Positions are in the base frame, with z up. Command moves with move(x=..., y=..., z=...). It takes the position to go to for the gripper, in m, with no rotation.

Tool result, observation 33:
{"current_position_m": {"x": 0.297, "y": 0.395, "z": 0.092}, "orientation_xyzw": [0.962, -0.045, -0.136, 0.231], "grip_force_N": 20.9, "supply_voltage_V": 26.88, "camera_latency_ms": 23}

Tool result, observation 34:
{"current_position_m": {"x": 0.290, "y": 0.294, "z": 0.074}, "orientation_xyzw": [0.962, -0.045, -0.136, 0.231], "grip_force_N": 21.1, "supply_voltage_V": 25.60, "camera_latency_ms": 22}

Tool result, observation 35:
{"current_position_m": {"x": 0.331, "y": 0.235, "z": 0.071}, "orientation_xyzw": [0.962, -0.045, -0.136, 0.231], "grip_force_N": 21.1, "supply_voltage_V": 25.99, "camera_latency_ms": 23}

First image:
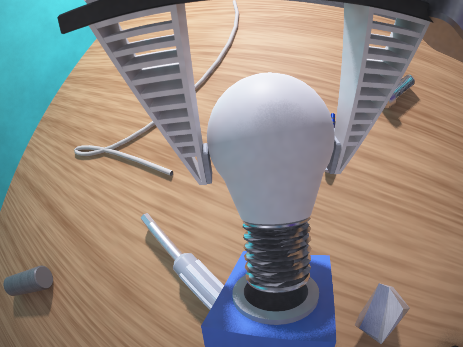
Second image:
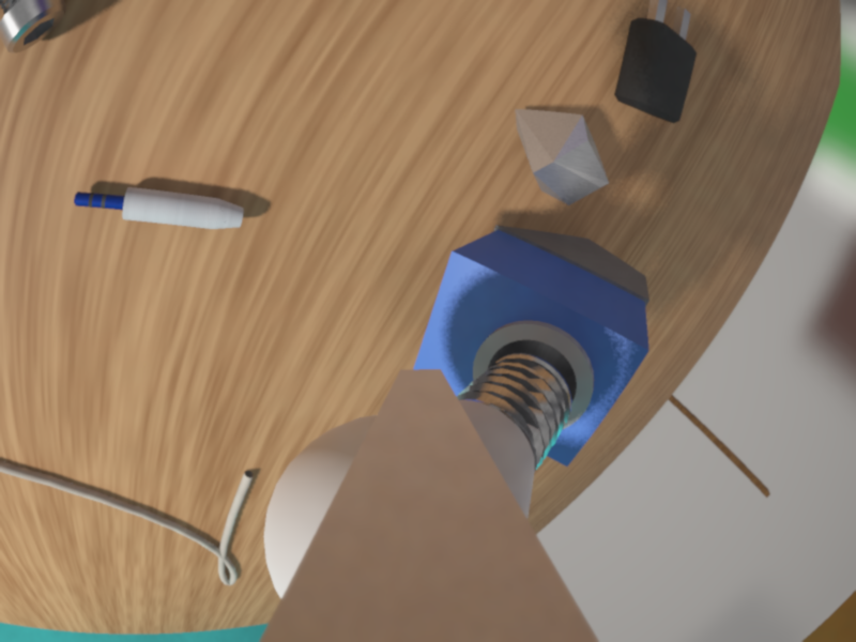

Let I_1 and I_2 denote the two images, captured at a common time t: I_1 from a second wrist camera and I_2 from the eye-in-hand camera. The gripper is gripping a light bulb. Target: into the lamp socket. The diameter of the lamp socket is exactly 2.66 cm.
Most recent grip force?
21.1 N

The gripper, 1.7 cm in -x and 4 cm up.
move(x=0.314, y=0.235, z=0.111)
